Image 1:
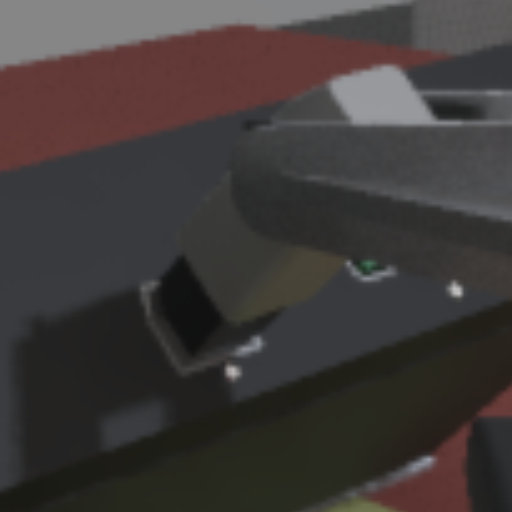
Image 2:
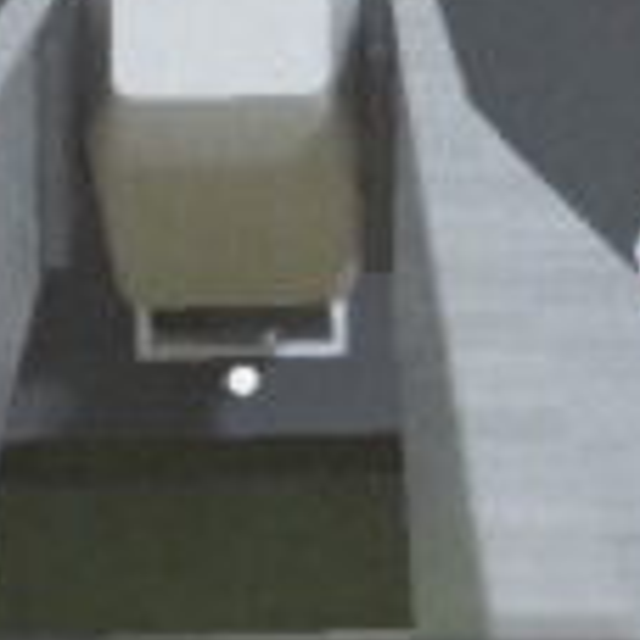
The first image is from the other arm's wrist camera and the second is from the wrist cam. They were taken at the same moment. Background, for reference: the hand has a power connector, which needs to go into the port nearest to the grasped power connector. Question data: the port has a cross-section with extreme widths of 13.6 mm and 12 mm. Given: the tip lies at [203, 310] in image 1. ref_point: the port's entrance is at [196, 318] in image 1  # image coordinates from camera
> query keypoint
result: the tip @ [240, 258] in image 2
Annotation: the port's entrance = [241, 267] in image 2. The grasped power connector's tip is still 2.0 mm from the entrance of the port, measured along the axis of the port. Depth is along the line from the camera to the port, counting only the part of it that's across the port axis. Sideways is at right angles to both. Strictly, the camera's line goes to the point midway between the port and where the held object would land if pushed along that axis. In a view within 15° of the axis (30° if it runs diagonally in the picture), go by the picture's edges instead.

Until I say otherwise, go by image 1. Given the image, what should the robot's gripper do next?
It's lined up and straight, so guide it straight in.
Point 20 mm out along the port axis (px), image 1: [269, 236]
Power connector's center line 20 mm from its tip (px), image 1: [277, 228]
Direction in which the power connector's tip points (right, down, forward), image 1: [-0.42, 0.53, 0.73]
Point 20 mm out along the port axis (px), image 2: [234, 173]
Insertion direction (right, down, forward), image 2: [-0.01, 0.48, 0.88]
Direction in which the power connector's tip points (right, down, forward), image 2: [-0.01, 0.47, 0.88]
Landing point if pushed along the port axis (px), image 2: [240, 267]
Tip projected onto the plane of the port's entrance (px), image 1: [196, 318]
